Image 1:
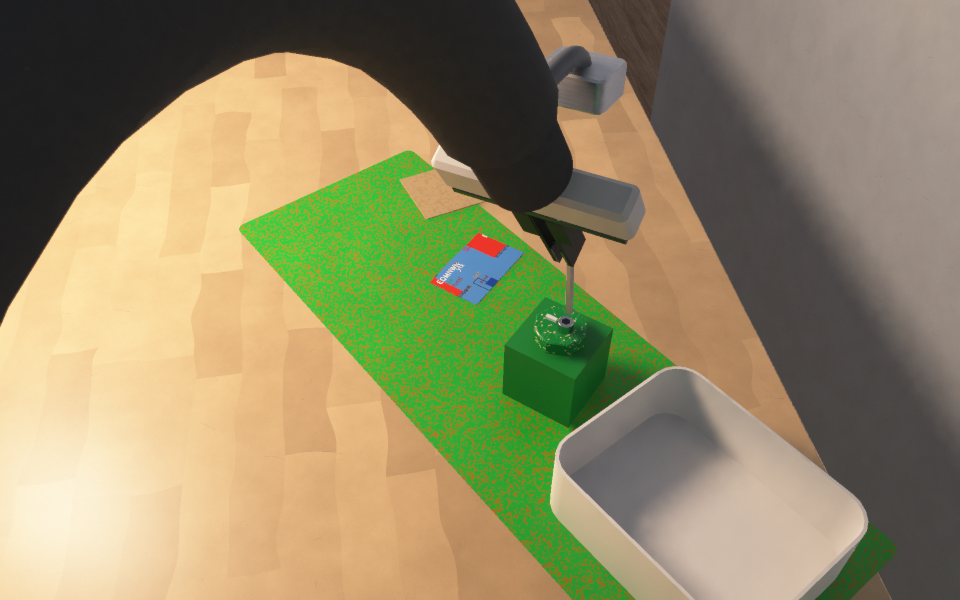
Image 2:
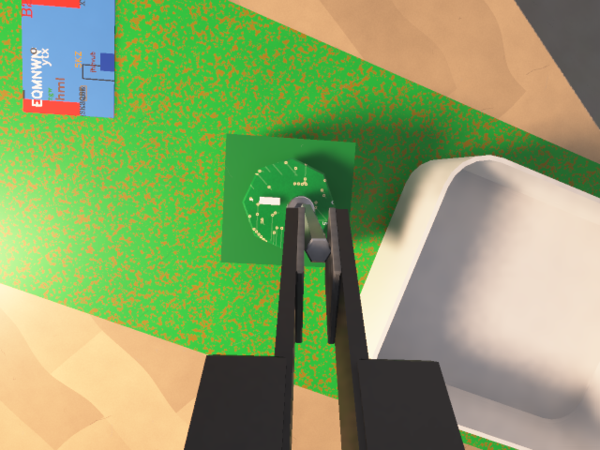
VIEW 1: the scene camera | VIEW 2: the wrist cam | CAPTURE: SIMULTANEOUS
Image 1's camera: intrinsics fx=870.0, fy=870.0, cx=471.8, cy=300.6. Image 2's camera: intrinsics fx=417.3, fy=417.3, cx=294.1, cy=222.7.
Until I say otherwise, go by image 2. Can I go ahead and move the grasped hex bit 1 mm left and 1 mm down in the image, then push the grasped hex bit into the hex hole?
Not yet. Swing the grasped hex bit's tail end 3° right, pivoting on its tip. Twist it 2° clockwise, as seen from its tail end. Then make that move, and guide it straight in.
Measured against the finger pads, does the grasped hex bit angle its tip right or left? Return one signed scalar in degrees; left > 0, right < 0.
2
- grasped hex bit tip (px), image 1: (569, 312)
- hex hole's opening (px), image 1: (566, 321)
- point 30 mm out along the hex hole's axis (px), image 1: (569, 294)
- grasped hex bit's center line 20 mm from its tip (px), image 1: (569, 293)
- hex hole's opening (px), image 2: (300, 210)
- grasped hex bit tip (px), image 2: (306, 210)
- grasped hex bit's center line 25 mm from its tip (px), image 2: (308, 218)
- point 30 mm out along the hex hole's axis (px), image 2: (307, 216)
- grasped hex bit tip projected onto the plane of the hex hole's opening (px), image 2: (303, 208)
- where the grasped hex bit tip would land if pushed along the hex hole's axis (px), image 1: (567, 321)
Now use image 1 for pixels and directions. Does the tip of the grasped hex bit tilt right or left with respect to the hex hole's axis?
right
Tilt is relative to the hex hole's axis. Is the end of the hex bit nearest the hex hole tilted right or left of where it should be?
right
